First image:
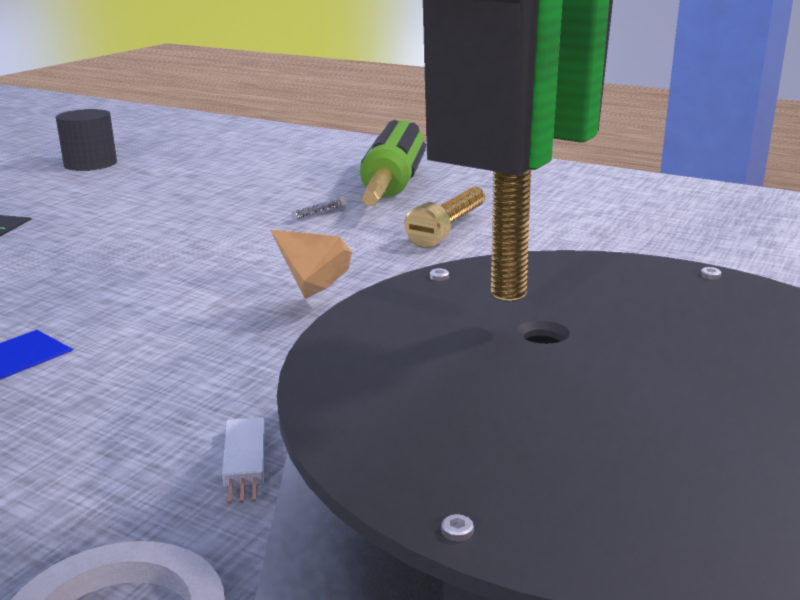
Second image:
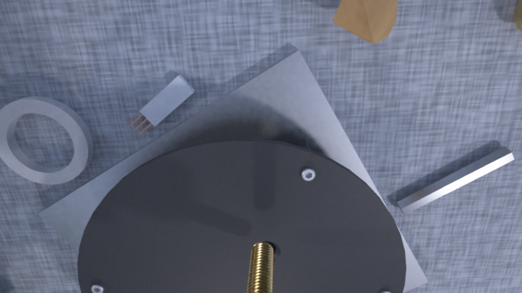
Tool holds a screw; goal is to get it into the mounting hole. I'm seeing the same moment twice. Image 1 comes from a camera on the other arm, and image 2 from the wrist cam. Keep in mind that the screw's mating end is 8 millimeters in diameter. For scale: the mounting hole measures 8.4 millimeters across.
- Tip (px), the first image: (508, 293)
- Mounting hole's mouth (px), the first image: (543, 331)
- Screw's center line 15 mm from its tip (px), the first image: (510, 230)
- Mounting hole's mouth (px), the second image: (266, 252)
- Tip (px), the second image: (262, 249)
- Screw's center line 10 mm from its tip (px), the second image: (261, 270)
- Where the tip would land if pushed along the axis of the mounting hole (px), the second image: (262, 236)
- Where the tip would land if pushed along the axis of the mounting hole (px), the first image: (507, 326)
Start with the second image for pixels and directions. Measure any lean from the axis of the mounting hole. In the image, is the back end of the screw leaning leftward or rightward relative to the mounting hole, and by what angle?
Leftward, 4.2°
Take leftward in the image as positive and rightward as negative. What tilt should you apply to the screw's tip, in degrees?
4.2°
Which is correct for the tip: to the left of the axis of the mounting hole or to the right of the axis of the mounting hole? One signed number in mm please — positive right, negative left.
-1.3
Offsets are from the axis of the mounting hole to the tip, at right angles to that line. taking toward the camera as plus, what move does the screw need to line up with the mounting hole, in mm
-8.0 mm
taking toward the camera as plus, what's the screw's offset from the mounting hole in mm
+8.0 mm
